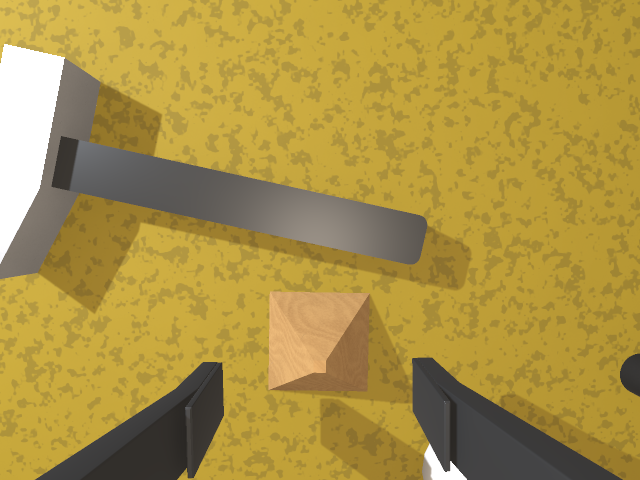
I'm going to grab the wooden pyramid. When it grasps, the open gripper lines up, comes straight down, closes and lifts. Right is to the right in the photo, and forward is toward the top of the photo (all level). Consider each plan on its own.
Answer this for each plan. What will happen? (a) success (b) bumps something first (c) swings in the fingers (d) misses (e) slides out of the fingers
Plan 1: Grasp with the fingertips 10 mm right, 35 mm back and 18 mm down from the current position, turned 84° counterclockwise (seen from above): b
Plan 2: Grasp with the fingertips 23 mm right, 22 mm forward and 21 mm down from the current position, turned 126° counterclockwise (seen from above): b
